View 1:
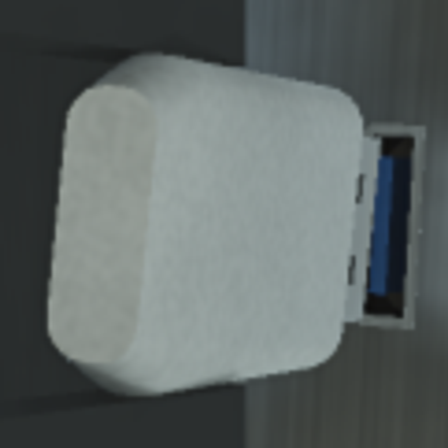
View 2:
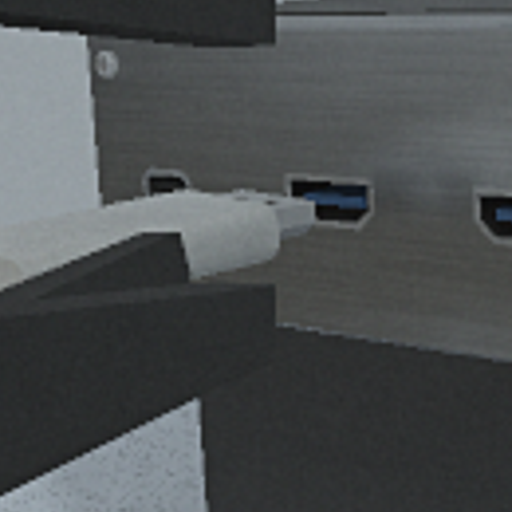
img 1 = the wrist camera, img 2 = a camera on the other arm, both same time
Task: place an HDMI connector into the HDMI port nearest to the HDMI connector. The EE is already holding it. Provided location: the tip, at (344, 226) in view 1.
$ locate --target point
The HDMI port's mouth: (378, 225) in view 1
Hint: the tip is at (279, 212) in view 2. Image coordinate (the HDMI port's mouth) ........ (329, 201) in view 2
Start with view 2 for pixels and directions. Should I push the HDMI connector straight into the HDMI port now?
Not yet. Turn the HDMI connector 2° anticlockwise, as seen from its tail end. Then slide it straight in.

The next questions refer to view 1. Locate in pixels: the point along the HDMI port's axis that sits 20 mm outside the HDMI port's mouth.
(300, 229)

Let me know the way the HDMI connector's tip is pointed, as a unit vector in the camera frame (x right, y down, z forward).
[0.34, 0.00, 0.94]

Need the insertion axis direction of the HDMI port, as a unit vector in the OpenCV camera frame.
[0.34, -0.01, 0.94]

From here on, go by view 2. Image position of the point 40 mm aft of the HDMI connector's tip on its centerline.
(26, 268)

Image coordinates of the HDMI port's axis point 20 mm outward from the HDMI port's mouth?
(217, 225)

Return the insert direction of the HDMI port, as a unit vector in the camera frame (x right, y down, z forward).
[0.72, -0.14, 0.68]

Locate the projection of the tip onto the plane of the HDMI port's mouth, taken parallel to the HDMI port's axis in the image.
(329, 201)

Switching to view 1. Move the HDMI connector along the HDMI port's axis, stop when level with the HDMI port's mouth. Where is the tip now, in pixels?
(378, 225)
